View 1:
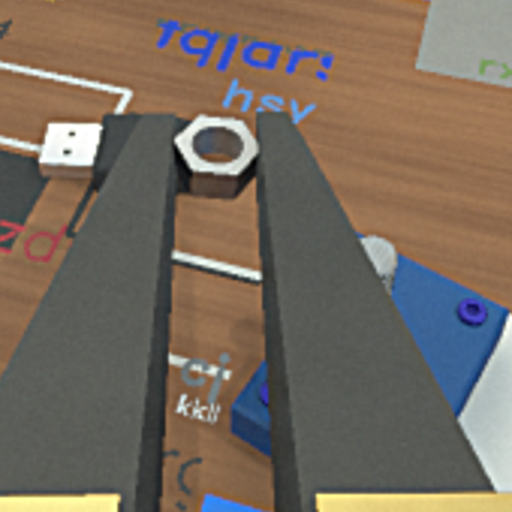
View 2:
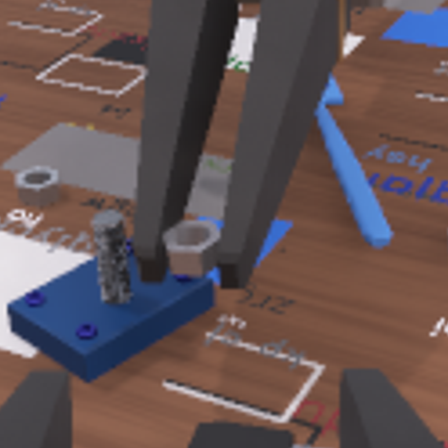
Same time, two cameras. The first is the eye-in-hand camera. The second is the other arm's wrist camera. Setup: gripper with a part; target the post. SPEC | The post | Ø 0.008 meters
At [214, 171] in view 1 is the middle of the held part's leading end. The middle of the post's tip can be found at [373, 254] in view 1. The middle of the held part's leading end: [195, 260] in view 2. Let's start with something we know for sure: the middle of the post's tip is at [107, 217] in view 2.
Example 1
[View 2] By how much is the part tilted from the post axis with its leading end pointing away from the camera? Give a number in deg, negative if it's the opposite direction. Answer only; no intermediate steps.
0
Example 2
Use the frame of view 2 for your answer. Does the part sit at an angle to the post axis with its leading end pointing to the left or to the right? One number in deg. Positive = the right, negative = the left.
4
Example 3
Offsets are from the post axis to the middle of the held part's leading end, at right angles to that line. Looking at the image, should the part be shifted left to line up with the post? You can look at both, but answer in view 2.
Yes
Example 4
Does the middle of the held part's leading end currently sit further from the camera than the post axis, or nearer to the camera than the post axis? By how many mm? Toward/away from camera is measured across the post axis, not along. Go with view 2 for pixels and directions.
23.7 mm nearer
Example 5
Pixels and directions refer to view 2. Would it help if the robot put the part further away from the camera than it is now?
Yes
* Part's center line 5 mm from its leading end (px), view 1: [217, 151]
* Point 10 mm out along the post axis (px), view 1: [380, 215]
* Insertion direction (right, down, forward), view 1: [0.00, 0.75, 0.67]
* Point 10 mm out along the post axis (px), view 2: [104, 182]
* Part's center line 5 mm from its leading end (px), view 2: [192, 242]
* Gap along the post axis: 0.7 mm
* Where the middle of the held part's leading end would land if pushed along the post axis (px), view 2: [195, 262]
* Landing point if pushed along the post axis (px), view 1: [214, 174]
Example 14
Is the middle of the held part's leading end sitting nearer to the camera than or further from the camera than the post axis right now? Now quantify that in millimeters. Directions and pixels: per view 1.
14.1 mm further
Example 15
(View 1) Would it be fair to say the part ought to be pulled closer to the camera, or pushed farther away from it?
pulled
